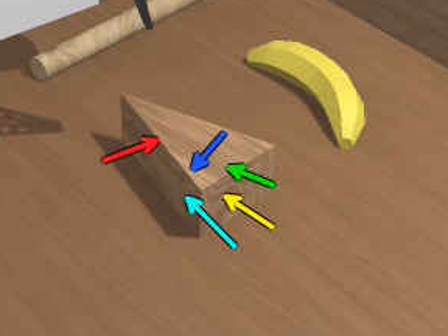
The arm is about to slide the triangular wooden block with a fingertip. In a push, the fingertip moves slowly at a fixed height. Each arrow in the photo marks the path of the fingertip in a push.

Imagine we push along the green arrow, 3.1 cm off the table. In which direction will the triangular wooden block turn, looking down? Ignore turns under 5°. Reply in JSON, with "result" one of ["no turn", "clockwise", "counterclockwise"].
{"result": "no turn"}
